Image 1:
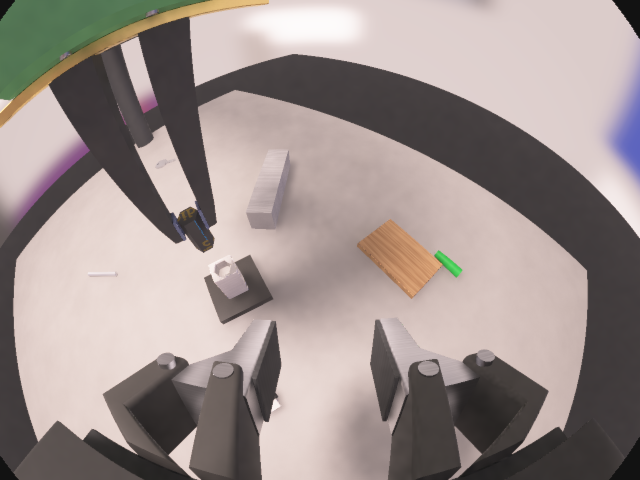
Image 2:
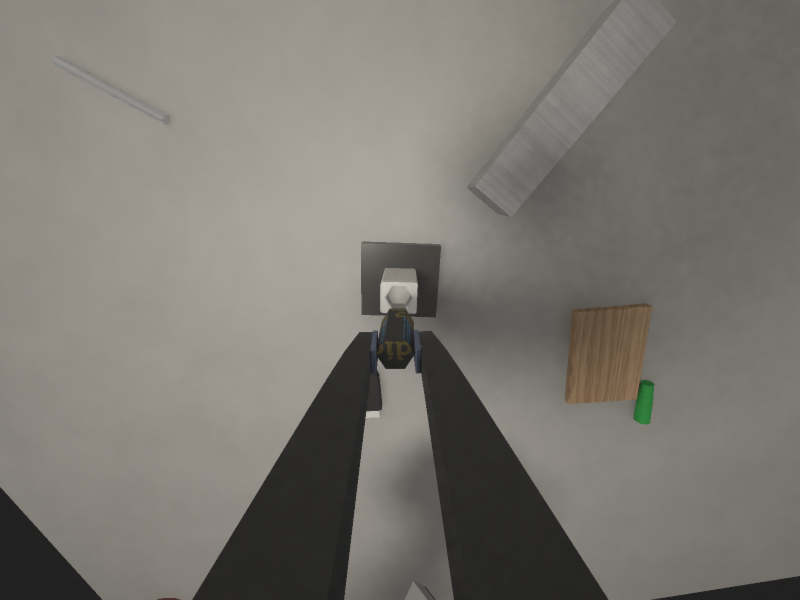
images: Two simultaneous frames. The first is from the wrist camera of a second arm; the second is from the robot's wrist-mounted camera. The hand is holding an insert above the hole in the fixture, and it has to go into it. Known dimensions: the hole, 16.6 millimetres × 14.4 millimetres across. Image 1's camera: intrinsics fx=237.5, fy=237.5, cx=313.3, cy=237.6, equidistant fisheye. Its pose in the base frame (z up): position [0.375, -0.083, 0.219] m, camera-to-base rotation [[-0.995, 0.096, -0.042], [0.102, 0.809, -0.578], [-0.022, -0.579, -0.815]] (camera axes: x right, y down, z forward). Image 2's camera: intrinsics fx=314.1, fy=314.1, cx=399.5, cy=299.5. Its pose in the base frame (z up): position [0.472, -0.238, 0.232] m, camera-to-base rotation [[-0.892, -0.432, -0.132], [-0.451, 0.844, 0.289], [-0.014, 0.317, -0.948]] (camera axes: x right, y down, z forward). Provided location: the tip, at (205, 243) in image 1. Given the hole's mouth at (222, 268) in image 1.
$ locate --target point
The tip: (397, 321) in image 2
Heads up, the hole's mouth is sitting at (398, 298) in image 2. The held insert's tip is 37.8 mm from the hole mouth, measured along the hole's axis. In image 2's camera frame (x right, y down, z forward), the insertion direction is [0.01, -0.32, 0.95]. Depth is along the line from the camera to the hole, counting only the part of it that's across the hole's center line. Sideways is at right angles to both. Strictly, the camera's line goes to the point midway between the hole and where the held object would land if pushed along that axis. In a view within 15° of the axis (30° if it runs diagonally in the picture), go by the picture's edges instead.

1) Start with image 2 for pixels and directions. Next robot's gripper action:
Roll the insert 2° clockwise, as seen from its rear end. Then guide it straight in.

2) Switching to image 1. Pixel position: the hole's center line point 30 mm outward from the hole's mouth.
(209, 249)

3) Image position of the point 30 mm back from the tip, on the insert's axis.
(188, 218)

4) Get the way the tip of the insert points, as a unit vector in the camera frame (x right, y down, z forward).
[0.02, 0.56, 0.83]

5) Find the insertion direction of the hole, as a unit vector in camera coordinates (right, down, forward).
[0.02, 0.58, 0.81]

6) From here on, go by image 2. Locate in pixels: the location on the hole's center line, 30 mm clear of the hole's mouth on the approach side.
(397, 315)

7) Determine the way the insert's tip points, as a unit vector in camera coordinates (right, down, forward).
[0.03, -0.34, 0.94]

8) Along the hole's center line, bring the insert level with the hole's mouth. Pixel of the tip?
(398, 298)

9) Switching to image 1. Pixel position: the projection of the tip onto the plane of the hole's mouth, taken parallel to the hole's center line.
(222, 268)

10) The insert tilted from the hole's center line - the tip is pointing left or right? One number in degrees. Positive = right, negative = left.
1

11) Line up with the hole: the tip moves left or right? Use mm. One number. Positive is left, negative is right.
0.1

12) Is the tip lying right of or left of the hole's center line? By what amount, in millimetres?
Right, 0.1 mm

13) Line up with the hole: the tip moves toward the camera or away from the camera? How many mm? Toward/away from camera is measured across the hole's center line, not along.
Toward, 0.1 mm
